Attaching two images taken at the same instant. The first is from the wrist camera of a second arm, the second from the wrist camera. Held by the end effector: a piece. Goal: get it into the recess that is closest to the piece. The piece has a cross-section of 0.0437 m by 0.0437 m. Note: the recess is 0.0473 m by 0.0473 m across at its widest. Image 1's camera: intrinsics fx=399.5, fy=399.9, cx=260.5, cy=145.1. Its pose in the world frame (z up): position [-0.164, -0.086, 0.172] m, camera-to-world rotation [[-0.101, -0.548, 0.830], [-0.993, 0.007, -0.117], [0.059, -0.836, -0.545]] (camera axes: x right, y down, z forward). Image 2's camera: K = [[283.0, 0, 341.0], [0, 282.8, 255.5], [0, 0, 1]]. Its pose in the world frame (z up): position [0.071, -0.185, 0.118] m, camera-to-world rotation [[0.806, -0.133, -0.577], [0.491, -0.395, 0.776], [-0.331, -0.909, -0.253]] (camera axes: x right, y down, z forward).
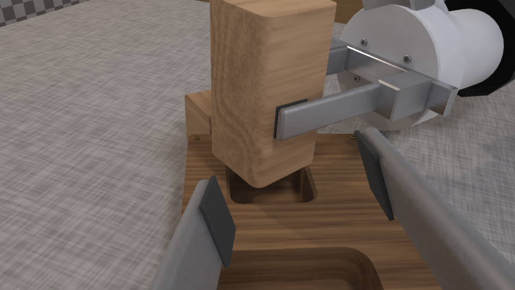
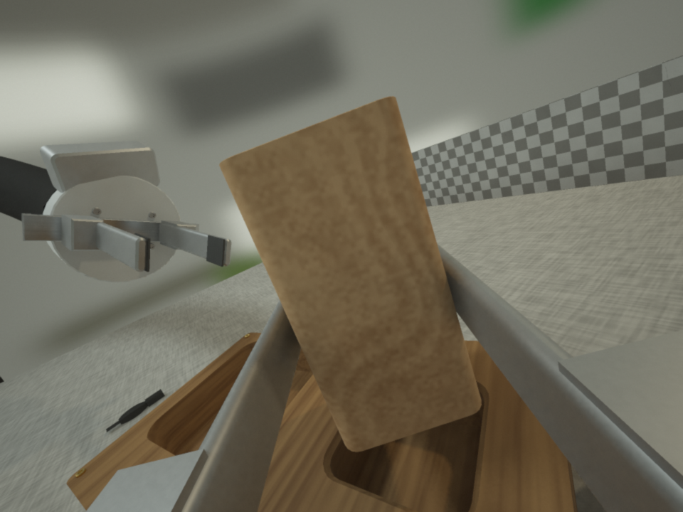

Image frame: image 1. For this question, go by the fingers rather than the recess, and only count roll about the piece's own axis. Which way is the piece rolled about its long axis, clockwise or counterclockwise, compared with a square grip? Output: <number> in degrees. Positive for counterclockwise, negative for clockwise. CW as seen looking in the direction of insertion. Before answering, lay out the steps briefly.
Across its tip, its midline runs from x=231, y=169 to x=289, y=143
Square in the fingers, that would run from x=229, y=167 to x=291, y=144
So it's rolled about 5° counterclockwise
So: 5

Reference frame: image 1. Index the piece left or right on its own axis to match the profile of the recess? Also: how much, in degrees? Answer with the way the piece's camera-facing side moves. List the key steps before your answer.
Across its tip, its midline runs from x=231, y=169 to x=289, y=143
Matched to the recess, that would run from x=223, y=156 to x=299, y=155
So it's rolled about 34° right
So: Left, 34 deg

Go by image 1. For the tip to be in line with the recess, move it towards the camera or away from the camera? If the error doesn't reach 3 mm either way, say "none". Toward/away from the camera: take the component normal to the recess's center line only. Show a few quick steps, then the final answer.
Image 1: tip at x=262, y=155, recess at x=269, y=174
Image 2: tip at x=398, y=382, recess at x=406, y=424
Let g be the gap along the axis, d the offset away from image 1's camera, and s the offset to the right in image 1
s ≈ -4.9 mm
In image 1 it looks 10.2 mm out along the axis: 0.8 g + 0.6 d + 0.01 s = 10.2
In image 2 it looks 12.9 mm out along the axis: 0.68 g - 0.52 d - 0.52 s = 12.9
Solving: g = 14.0 mm, d = -1.6 mm
So: none

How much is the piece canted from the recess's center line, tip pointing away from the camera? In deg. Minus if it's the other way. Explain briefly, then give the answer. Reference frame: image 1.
If it were straight, the piece would be seen about 56° from end-on
It's seen about 55° from end-on
Its rear end leans 56 - 55 = 1° towards the camera, so its tip points away from the camera
So: 1
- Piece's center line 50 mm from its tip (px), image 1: x=267, y=74
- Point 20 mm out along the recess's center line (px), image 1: x=271, y=146
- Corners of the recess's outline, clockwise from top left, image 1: x=227, y=152, x=300, y=151, x=316, y=199, x=230, y=201
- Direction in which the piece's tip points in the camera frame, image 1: [-0.05, 0.83, 0.56]
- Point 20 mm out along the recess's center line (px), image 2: x=390, y=380
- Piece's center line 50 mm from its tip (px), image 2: x=352, y=258
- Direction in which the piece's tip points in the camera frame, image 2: [0.34, 0.91, 0.24]
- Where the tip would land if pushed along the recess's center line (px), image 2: x=408, y=412
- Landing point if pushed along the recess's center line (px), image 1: x=260, y=175

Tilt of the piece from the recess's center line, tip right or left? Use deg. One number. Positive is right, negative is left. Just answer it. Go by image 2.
1
